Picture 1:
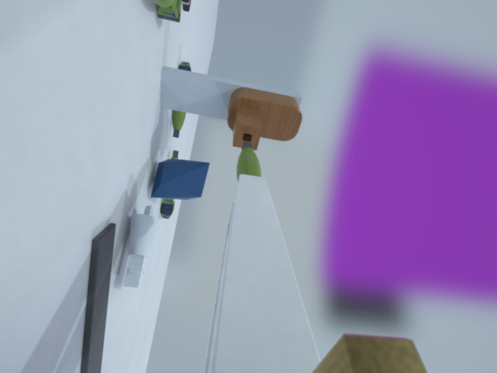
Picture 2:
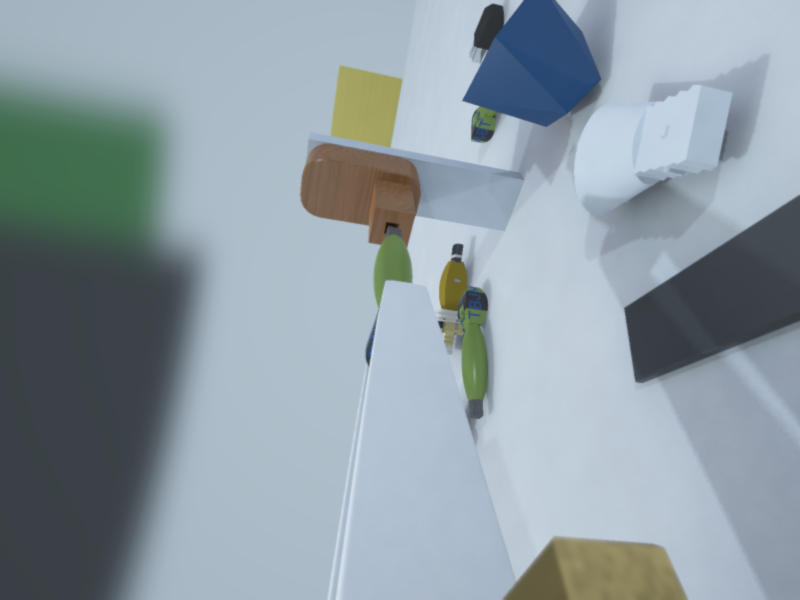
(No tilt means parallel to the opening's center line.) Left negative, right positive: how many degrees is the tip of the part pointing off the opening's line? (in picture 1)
-1.5°
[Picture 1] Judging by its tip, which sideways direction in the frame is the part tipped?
Left
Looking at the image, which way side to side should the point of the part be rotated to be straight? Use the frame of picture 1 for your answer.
Right
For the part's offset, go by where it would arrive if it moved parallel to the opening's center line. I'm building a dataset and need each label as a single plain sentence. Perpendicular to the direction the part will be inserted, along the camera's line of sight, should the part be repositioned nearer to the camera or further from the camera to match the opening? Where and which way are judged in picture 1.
It should be repositioned nearer to the camera.
